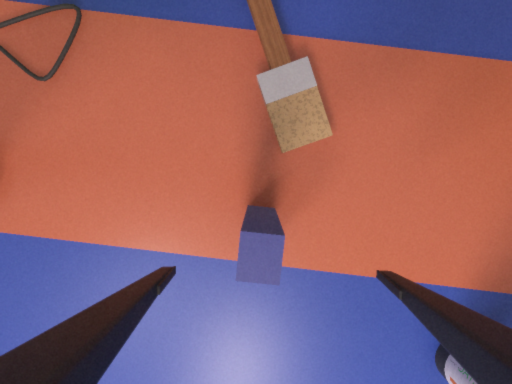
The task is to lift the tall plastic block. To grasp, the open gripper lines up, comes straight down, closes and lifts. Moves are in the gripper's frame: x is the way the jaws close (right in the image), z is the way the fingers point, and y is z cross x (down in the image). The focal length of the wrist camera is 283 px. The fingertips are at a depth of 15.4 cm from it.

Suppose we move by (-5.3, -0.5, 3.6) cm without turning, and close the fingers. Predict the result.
A finger hits the tall plastic block on the way in.

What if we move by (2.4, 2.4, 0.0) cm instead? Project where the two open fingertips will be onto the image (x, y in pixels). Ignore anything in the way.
(219, 312) and (416, 316)

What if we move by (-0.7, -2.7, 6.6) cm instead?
(191, 204) and (333, 206)
